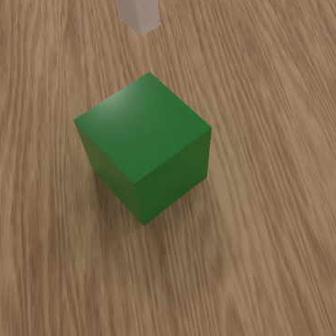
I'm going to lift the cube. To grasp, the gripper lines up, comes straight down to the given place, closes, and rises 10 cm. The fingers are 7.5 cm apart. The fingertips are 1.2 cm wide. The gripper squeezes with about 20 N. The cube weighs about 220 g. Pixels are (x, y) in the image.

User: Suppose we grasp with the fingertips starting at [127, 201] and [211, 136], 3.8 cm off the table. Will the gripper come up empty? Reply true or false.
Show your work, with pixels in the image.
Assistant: Way in: clear.
The fingers overlap it by 2.4 cm from their tips.
Width at the pads: 6.1 cm
Once gripped, the pads press on it head-on.
Weight: about 220 g
Center of mass: [146, 151], 2.8 cm horizontally from the middle of where it's gripped
The pads can hold that.
Answer: false
